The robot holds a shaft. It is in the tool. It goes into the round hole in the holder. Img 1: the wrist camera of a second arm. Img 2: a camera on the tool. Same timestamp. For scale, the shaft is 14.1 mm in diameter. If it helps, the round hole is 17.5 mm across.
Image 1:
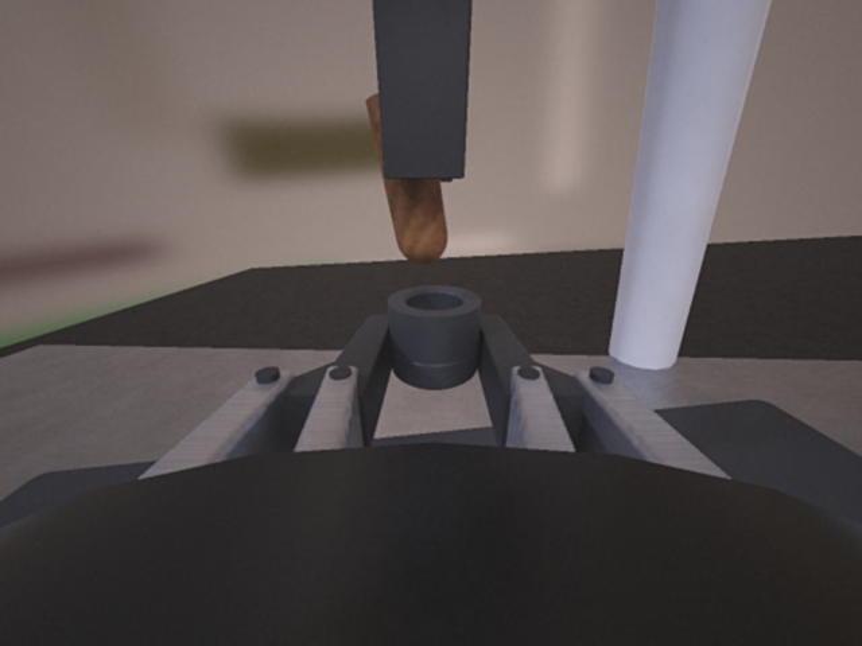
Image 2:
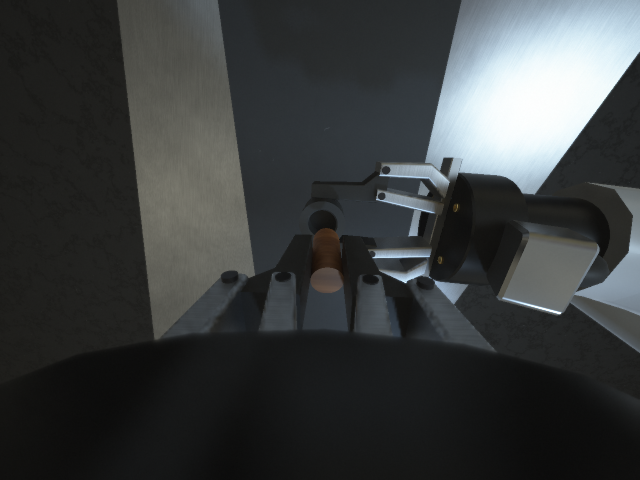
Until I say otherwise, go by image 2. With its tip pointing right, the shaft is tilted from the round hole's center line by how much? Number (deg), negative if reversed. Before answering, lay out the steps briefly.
Tip at (326,234)
30 mm back along its center line: (326,268)
If it were straight, that would be at (324,258)
The difference has a component of 2.9 px right
At about 2.25 px/mm, that's 2.9 / 2.25 = 1.3 mm
Its rear end leans asin(1.3 / 30) = 2° that way, so its tip points left
Answer: -2

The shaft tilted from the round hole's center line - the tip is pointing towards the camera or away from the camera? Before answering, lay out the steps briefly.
If it were straight, the shaft would be seen about 20° from end-on
It's seen about 30° from end-on
Its rear end leans 30 - 20 = 10° away from the camera, so its tip points towards the camera
Answer: Towards

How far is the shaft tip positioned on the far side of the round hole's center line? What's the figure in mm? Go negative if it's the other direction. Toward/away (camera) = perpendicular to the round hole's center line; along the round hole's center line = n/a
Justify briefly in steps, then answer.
Image 2: tip at (326,234), round hole at (322,224)
Image 1: tip at (426,262), round hole at (434,298)
Let g be the gap along the axis, d the offset away from image 2's camera, and s the offset to the right in image 2
s ≈ 2.9 mm
In image 2 it looks 5.6 mm out along the axis: 0.3 g + 0.95 d - 0.03 s = 5.6
In image 1 it looks 10.2 mm out along the axis: 0.94 g - 0.33 s = 10.2
Solving: g = 11.9 mm, d = 2.2 mm
Answer: +2.2
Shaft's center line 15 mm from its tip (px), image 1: (416,206)
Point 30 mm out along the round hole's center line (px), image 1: (434,192)
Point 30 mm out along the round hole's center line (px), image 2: (319,242)
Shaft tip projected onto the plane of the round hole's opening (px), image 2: (326,228)
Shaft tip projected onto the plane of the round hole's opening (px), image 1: (427,302)

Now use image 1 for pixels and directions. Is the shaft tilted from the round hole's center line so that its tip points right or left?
Right

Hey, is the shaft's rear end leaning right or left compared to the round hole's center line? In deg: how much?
10° left
